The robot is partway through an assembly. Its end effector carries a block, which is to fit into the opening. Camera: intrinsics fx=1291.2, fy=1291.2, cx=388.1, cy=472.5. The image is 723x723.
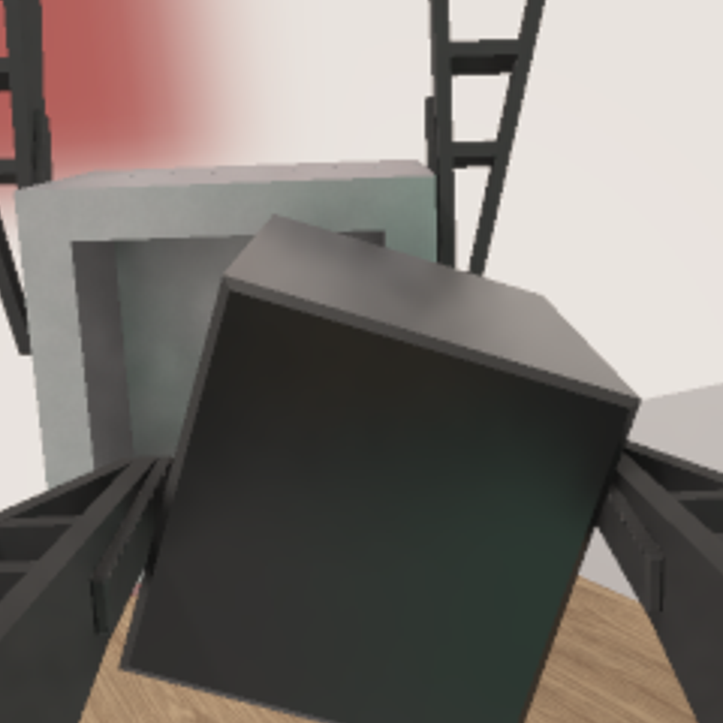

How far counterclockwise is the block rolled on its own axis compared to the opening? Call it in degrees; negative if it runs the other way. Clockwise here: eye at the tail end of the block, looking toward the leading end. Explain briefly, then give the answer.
Across its leading end, its midline runs from (244, 348) to (492, 421)
Matched to the opening, that would run from (239, 390) to (498, 380)
So it's rolled about 19° clockwise
Answer: -19
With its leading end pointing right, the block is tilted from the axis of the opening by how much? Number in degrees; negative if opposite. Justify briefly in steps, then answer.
Leading end at (369, 385)
50 mm back along its center line: (372, 498)
If it were straight, that would be at (373, 499)
The difference has a component of 1.6 px left
At about 10.88 px/mm, that's 1.6 / 10.88 = 0.1 mm
Its tail end leans asin(0.1 / 50) = 0° that way
Answer: 0
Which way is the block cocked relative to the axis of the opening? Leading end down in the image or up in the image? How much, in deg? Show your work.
Leading end at (369, 385)
50 mm back along its center line: (372, 498)
If it were straight, that would be at (373, 499)
The difference has a component of 0.8 px up in the image
At about 10.4 px/mm, that's 0.8 / 10.4 = 0.1 mm
Its tail end leans asin(0.1 / 50) = 0° that way
Answer: 0°
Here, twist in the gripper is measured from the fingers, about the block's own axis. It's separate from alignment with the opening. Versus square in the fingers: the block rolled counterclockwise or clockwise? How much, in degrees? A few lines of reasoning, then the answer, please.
Across its leading end, its midline runs from (244, 348) to (492, 421)
Square in the fingers, that would run from (239, 390) to (498, 380)
So it's rolled about 19° clockwise
Answer: Clockwise, 19°
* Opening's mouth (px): (238, 389)
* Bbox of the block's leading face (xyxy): [210, 221, 533, 538]
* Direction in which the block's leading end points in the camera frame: [-0.02, -0.27, 0.96]
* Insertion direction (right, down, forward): [-0.02, -0.27, 0.96]
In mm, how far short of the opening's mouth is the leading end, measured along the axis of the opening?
Hard to tell when looking along the axis: probably 0 to 14 mm. A look from the side would help.
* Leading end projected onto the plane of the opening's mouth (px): (369, 381)
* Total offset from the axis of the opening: 17.2 mm
